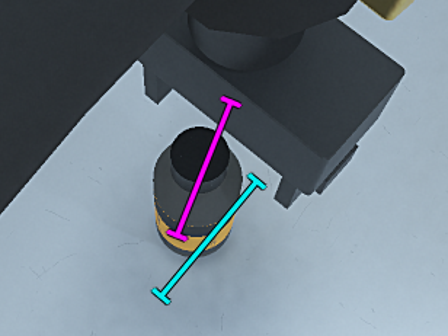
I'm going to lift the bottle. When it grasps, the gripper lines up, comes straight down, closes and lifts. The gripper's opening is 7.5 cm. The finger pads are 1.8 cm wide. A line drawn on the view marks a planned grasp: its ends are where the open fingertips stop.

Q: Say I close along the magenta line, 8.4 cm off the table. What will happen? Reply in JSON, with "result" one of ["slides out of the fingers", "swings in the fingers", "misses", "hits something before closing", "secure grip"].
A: {"result": "secure grip"}
